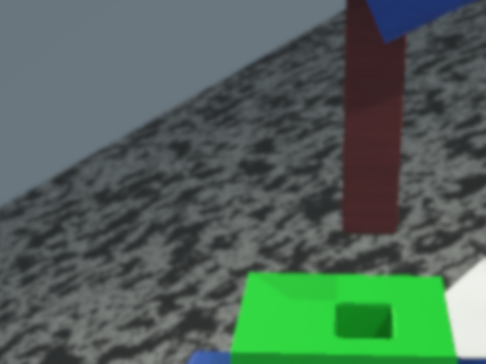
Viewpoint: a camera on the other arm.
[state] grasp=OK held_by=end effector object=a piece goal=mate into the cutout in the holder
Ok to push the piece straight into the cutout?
Yes. It's lined up and straight, so push it straight in.
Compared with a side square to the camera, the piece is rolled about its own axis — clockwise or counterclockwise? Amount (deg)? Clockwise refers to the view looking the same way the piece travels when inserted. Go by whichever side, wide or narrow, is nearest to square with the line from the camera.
counterclockwise, 1 deg
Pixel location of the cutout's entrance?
[365, 320]
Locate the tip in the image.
[368, 223]
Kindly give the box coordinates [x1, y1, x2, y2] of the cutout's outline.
[336, 303, 394, 338]
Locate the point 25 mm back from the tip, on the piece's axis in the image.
[375, 32]
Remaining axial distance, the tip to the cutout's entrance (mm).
15.1 mm
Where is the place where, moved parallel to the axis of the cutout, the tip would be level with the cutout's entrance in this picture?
[365, 320]
